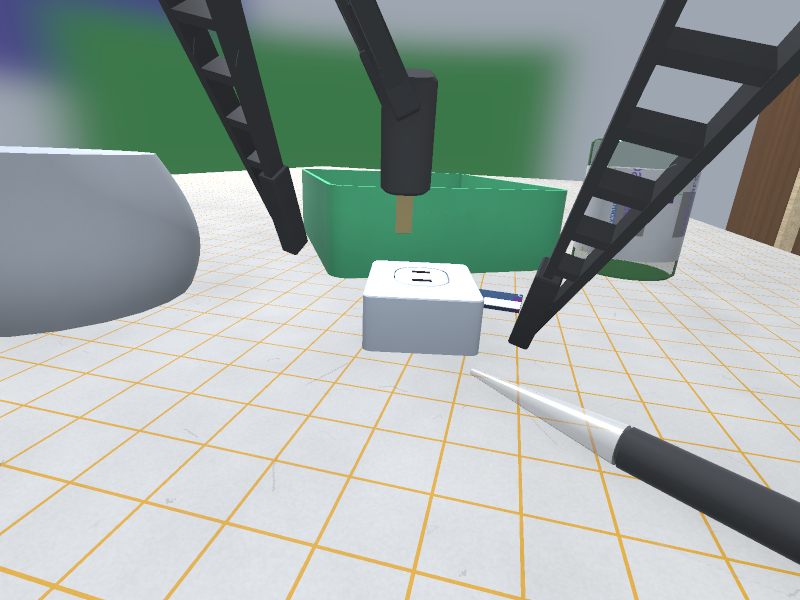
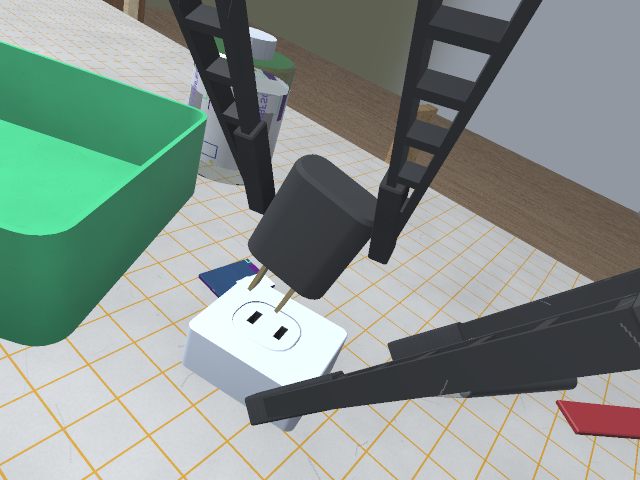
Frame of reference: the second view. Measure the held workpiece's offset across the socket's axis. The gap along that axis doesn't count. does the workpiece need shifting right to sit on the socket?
yes
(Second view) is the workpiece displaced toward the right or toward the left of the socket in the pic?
toward the left
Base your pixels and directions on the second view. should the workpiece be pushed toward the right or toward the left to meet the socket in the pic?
toward the right
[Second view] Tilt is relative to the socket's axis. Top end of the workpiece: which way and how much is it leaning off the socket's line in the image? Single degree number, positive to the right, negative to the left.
13°
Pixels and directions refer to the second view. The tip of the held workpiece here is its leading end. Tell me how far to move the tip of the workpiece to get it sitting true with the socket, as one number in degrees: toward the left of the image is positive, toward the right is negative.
-13°
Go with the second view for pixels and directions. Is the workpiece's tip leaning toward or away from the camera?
It's leaning away from the camera.
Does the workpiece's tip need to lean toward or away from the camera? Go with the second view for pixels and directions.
It needs to lean toward the camera.
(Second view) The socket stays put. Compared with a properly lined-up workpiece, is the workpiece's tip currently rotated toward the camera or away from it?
The tip is rotated 5° away from the camera.
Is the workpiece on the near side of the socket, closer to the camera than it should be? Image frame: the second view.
Yes
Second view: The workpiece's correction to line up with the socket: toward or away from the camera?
Away
